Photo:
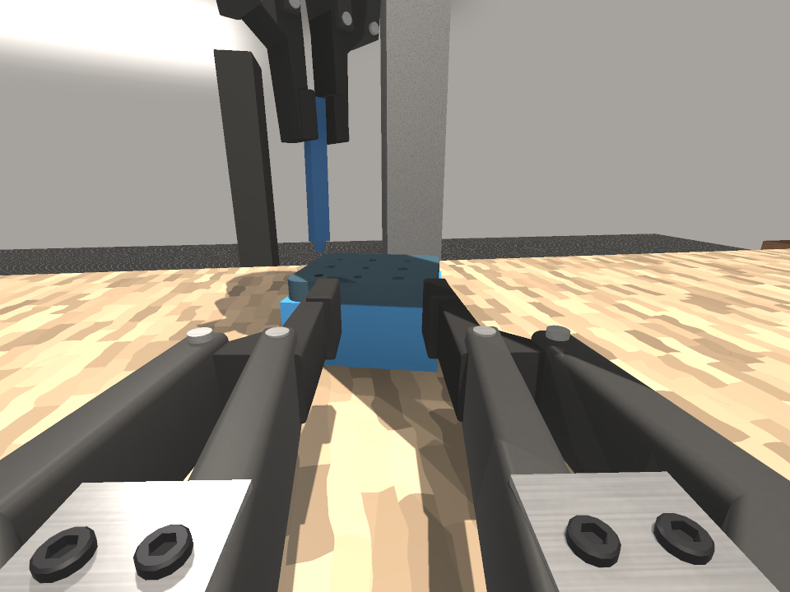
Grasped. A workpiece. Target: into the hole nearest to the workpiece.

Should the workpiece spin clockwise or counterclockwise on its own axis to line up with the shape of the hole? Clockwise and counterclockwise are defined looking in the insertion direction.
counterclockwise

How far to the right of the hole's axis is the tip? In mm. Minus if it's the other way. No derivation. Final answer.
1.1

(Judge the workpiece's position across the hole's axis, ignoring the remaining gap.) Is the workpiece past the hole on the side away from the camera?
Yes

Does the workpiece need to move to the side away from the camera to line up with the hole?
No

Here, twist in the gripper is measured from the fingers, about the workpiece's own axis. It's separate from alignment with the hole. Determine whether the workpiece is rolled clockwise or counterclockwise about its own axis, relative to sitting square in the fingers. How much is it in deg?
Unclear from this view: probably between 17 degrees clockwise and 29 degrees counterclockwise. A closer look or another angle would help.

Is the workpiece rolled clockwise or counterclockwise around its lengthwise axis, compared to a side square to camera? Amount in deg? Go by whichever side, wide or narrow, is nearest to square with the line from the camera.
Can't tell exactly from this view: probably between 23 degrees counterclockwise and 69 degrees counterclockwise. A closer look or another angle would help.

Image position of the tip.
(319,251)

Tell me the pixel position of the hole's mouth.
(318,275)

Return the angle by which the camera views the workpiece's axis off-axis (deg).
80

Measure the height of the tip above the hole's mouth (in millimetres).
10.6

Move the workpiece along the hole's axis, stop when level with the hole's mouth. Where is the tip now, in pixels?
(321,273)

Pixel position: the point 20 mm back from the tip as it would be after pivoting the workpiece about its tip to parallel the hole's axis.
(317,208)

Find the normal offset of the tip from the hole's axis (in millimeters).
3.3
